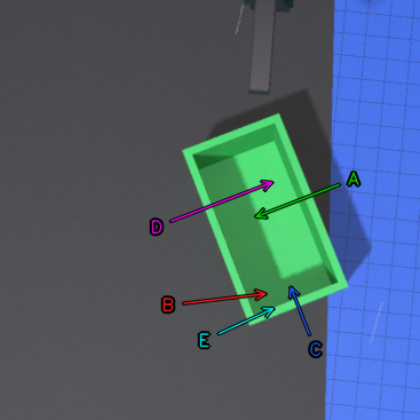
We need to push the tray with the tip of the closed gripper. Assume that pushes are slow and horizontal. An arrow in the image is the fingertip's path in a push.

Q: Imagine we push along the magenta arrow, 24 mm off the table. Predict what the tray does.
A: It slides, and turns clockwise by about 40° (seen from above).
